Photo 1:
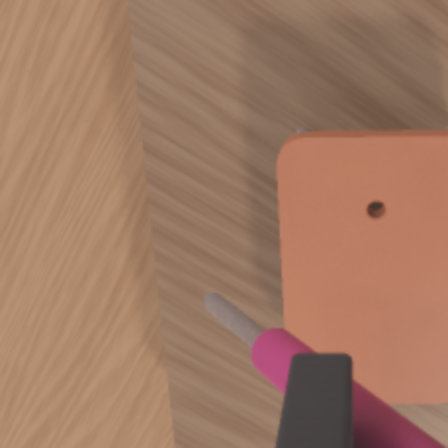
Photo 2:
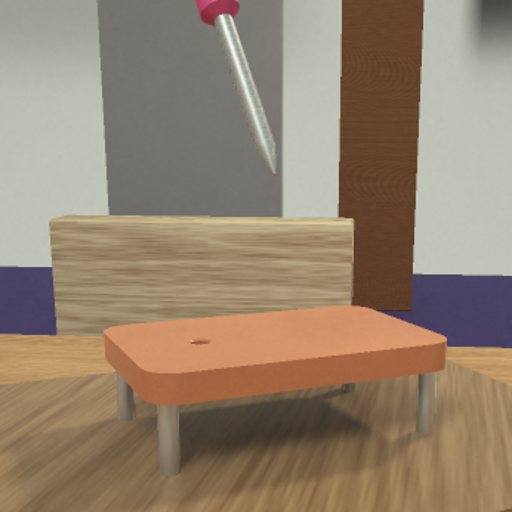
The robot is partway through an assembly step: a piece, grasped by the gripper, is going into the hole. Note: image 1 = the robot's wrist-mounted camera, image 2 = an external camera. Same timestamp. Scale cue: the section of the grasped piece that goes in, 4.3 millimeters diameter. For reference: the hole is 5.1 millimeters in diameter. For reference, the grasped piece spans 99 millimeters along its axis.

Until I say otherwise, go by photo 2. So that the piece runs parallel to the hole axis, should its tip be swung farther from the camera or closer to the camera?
Farther

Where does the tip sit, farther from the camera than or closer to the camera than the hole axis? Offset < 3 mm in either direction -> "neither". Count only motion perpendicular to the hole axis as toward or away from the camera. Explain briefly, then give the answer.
Photo 2: tip at [274, 174], hole at [199, 341]
Photo 1: tip at [205, 294], hole at [376, 210]
Let g be the gap along the axis, d the offset away from photo 2's camera, and s the offset to the right in photo 2
s ≈ 17.9 mm
In photo 2 it looks 34.3 mm out along the axis: 0.97 g + 0.24 d - 0.01 s = 34.3
In photo 1 it looks -39.5 mm across the axis (right is positive): 0.92 d - 0.38 s = -39.5
Solving: g = 44.3 mm, d = -35.5 mm
Final answer: Closer

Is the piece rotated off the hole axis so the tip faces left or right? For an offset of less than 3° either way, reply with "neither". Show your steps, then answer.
Tip at [274, 174]
30 mm back along its center line: [232, 48]
If it were straight, that would be at [274, 20]
The difference has a component of 40.5 px left
At about 4.86 px/mm, that's 40.5 / 4.86 = 8.3 mm
Its back end leans asin(8.3 / 30) = 16° that way, so its tip points right
Final answer: Right
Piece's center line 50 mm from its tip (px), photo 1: [299, 371]
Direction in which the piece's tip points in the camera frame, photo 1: [-0.50, -0.16, 0.85]
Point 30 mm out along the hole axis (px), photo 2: [196, 225]
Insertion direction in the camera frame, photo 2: [0.00, 0.96, 0.26]
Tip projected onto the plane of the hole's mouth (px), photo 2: [275, 378]
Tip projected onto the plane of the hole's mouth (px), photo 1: [235, 227]

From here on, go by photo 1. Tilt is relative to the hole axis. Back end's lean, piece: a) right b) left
a
